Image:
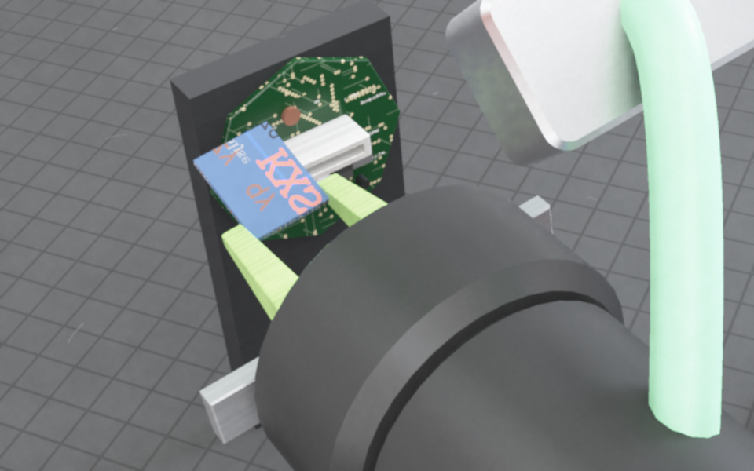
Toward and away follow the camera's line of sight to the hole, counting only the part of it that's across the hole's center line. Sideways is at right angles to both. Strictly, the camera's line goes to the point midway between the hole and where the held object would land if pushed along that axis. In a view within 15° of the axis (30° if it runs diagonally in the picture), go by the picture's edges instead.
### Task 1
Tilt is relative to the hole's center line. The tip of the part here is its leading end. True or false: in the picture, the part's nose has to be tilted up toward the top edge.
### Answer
False
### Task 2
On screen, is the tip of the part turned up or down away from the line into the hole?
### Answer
up
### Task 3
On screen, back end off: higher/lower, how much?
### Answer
Lower, 6°
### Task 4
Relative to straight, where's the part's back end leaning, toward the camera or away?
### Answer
It's leaning away from the camera.
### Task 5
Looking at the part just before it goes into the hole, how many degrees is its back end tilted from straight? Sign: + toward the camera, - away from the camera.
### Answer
-15°
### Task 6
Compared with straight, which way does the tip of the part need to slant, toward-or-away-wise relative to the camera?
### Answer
Away from the camera
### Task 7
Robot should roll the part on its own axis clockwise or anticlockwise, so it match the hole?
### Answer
clockwise
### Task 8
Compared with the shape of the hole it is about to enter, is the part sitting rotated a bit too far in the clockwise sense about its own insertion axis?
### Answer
No
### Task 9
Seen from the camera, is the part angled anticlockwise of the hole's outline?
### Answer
Yes
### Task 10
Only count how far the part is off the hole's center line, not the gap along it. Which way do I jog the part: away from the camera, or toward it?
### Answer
away
